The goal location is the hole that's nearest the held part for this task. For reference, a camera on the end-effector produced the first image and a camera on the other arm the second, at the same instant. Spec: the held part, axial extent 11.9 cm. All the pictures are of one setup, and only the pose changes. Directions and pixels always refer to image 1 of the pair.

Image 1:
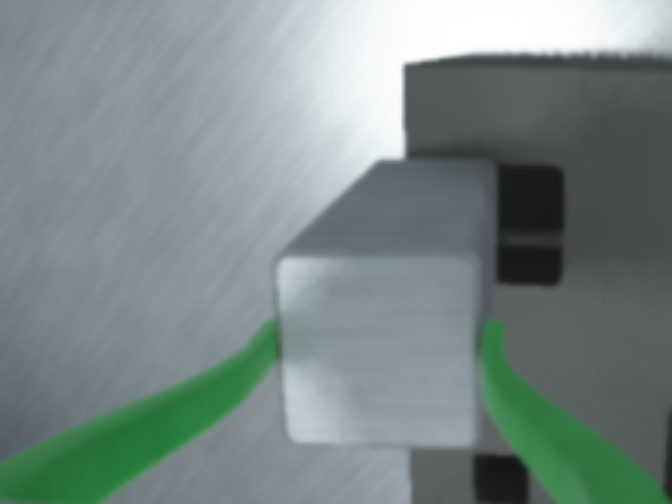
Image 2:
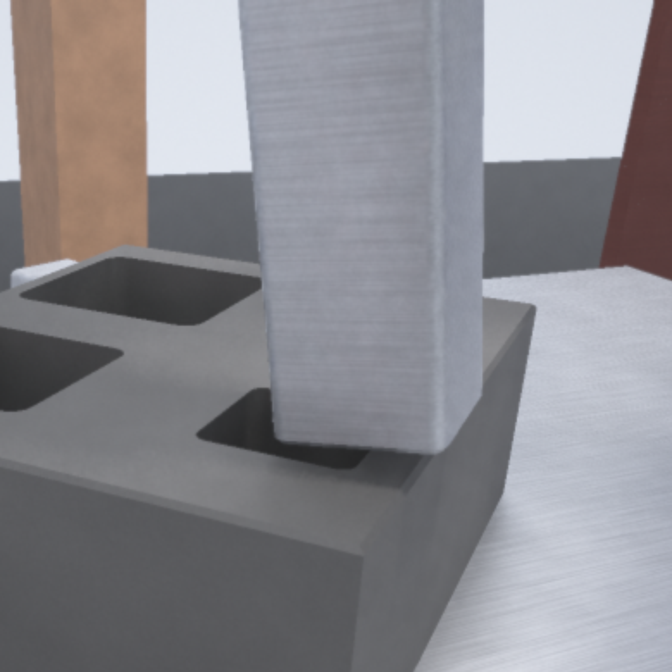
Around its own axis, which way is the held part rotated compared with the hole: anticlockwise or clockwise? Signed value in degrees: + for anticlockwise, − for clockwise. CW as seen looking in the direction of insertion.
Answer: 0
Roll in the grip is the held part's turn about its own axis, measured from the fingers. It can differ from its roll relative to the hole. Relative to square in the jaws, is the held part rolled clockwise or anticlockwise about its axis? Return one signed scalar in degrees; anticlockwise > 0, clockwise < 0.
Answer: 0

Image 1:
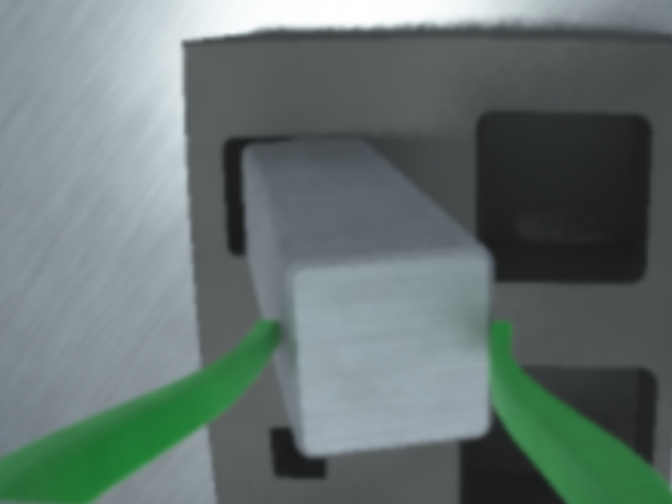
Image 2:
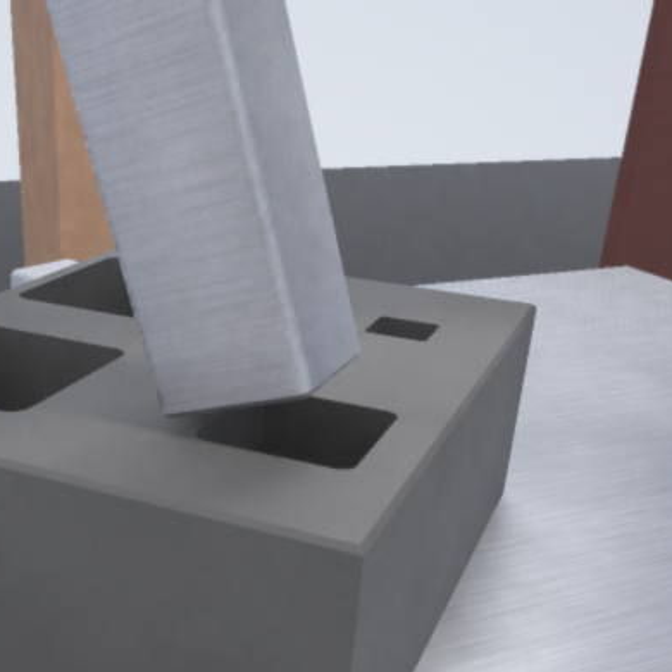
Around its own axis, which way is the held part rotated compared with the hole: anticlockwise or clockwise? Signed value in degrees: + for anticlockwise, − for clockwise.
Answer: 0
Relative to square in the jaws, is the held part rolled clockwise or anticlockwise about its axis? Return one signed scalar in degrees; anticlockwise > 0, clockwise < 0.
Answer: 0

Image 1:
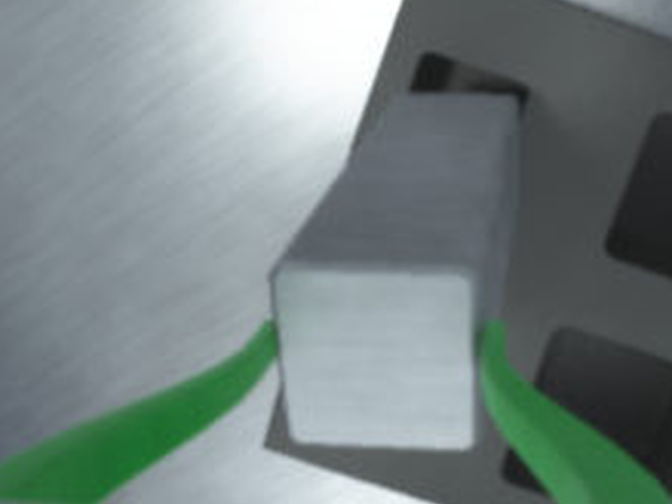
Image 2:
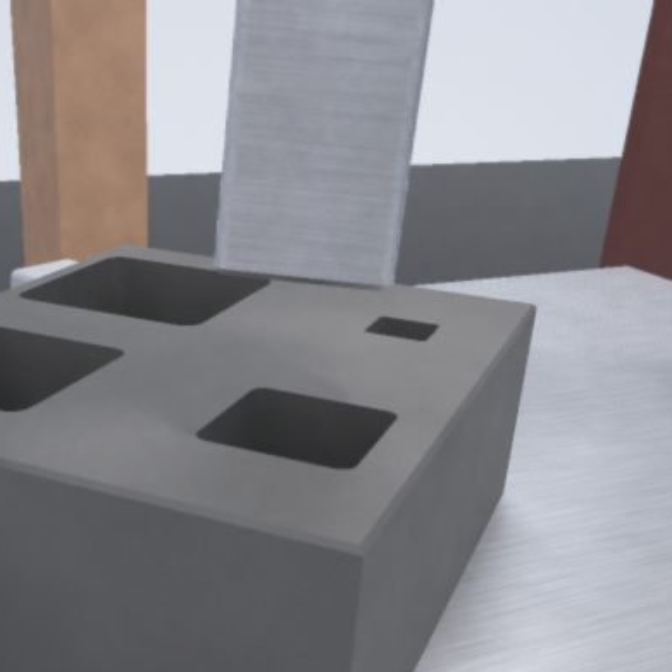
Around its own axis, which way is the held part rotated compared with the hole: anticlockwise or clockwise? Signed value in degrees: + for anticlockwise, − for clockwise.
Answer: 19
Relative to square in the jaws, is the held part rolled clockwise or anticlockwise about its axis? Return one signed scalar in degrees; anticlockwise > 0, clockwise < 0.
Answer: 0

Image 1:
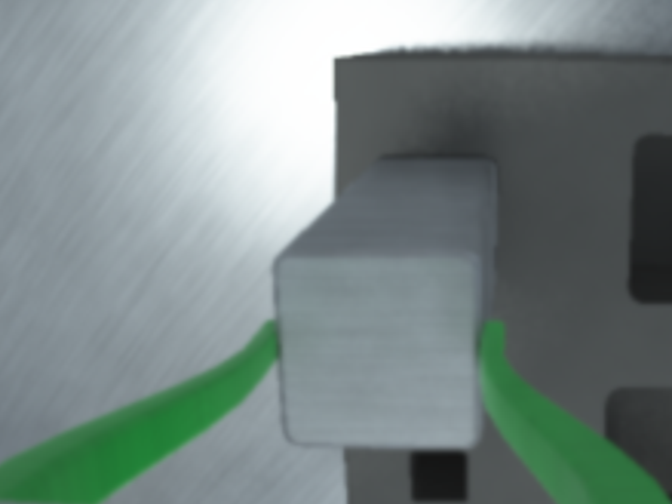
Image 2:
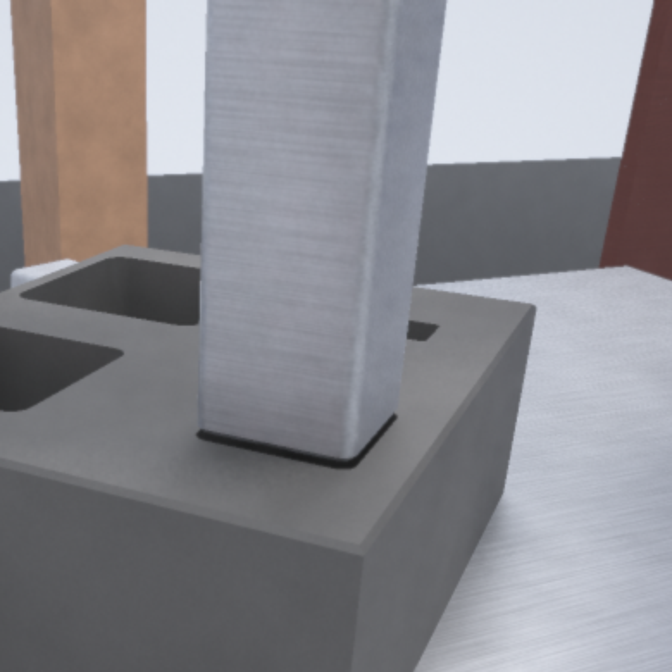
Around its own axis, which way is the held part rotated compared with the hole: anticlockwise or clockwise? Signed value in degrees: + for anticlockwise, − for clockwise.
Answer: 0
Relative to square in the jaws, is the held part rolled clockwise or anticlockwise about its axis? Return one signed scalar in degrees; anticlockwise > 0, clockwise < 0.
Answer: 0

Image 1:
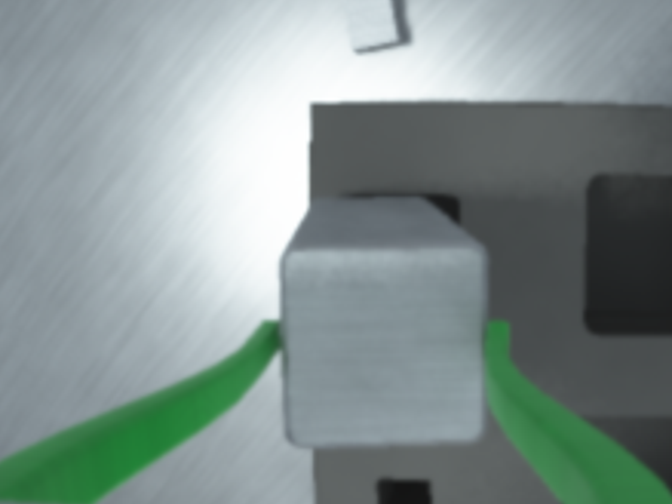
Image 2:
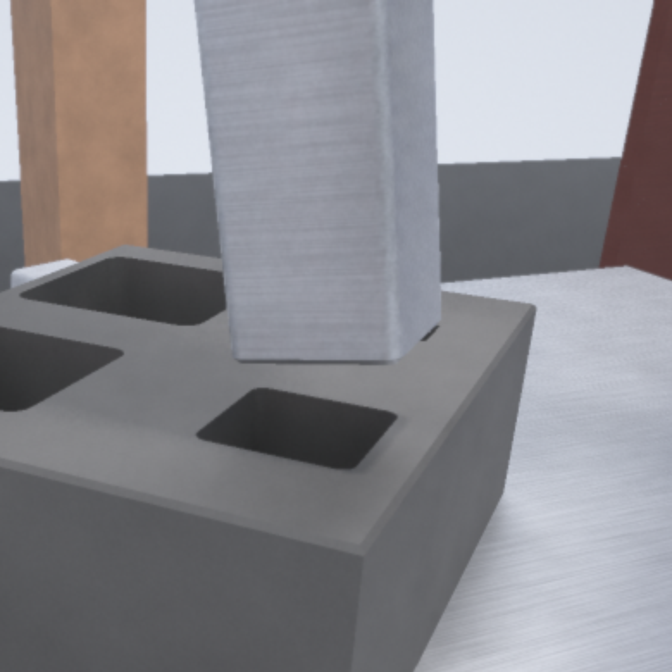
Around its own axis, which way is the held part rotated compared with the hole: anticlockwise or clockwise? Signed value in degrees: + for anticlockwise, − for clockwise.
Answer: 0
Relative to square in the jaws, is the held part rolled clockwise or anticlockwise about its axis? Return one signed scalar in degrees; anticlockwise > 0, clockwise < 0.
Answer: 0
